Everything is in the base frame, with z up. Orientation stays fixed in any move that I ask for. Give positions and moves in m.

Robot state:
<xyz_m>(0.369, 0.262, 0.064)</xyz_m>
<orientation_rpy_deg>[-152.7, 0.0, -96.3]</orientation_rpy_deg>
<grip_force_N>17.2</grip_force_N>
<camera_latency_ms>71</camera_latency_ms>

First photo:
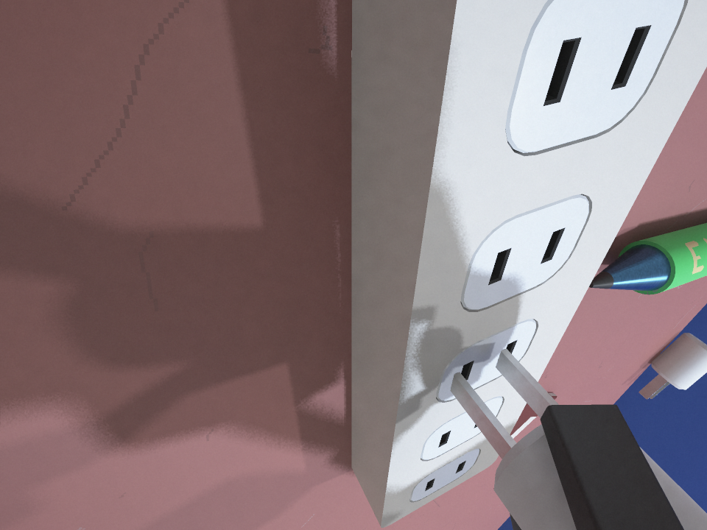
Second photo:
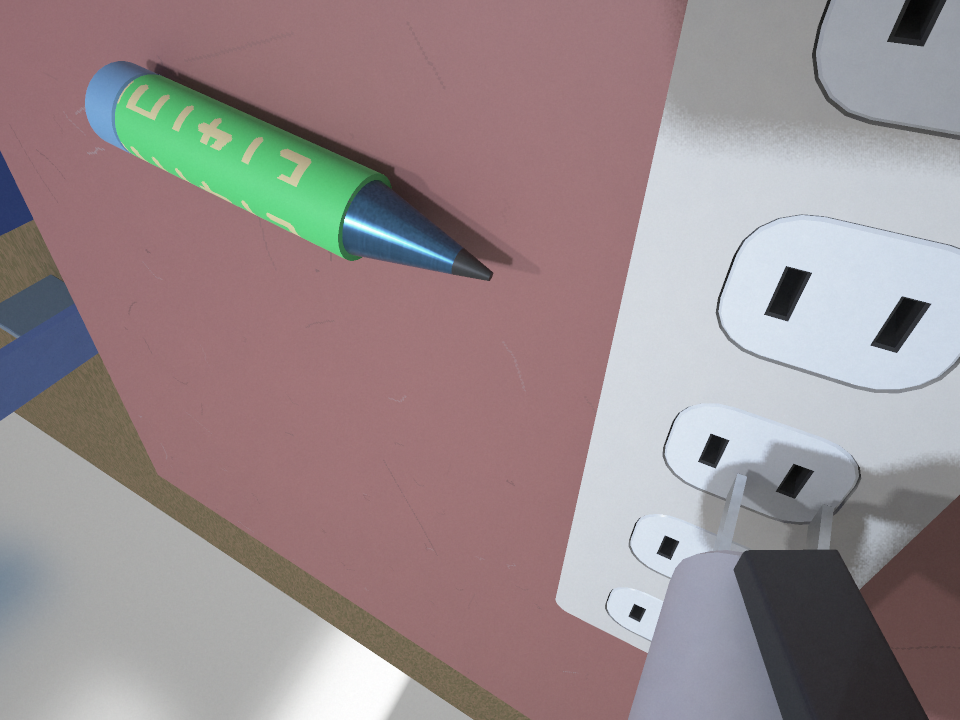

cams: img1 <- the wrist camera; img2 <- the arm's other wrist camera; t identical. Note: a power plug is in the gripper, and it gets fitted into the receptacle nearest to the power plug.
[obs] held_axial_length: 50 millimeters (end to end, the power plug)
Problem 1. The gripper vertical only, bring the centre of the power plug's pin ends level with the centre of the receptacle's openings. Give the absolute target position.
(0.369, 0.262, 0.062)
